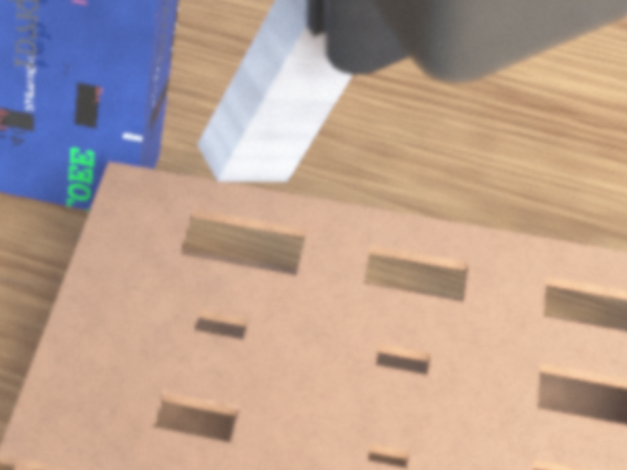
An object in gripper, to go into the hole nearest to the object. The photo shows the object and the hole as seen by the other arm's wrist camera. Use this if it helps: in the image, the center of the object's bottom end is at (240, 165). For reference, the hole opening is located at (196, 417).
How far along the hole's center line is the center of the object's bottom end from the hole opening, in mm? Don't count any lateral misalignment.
46 mm
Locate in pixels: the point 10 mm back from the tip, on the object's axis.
(276, 104)
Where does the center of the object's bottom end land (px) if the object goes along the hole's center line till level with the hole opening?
(195, 416)
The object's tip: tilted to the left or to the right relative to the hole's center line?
Left
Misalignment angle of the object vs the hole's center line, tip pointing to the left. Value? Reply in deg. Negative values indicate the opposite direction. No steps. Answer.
17.3
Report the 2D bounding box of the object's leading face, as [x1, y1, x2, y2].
[200, 150, 279, 181]
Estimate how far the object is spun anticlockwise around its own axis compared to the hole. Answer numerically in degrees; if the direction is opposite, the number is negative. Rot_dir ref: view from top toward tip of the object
36.4
